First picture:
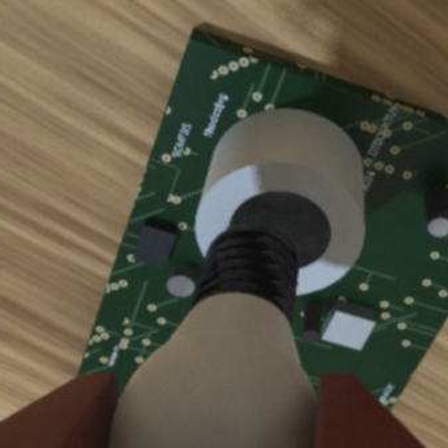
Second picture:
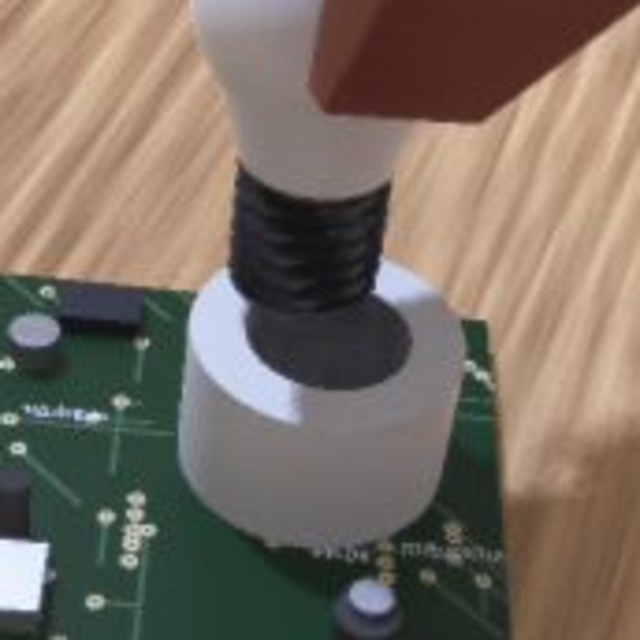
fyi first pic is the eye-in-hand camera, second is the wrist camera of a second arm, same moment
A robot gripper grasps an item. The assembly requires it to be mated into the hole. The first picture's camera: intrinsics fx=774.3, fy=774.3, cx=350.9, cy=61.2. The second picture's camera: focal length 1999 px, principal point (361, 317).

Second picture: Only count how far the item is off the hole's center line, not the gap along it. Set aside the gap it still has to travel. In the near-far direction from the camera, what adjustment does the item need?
Move it nearer the camera.
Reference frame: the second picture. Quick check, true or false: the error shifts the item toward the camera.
False
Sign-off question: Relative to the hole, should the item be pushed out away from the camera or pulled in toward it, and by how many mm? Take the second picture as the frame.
In toward the camera, 3 mm
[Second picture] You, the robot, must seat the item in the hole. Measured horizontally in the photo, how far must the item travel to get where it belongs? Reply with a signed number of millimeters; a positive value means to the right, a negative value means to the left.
+3 mm
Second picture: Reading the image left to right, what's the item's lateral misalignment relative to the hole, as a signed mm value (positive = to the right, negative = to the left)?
-3 mm
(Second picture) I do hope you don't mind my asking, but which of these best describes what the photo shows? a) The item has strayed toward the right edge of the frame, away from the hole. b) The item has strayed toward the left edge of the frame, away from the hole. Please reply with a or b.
b
